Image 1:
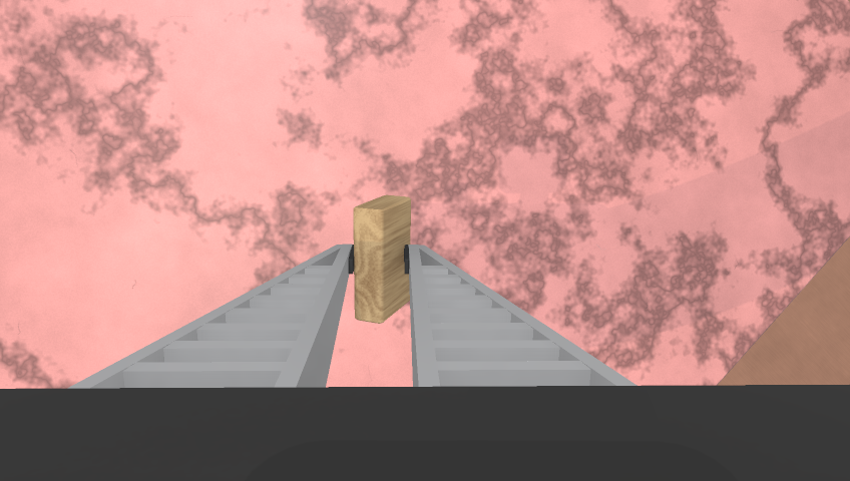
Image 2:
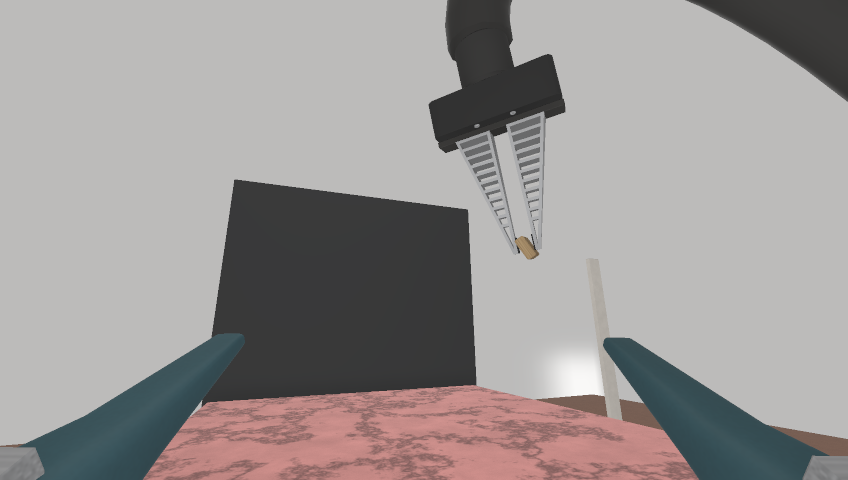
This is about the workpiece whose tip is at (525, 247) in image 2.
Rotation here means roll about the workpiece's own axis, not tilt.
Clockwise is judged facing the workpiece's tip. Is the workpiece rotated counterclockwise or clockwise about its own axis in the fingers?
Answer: counterclockwise

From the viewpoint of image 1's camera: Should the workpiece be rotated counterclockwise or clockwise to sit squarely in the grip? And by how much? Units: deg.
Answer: counterclockwise, 23°

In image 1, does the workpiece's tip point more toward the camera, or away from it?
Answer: away
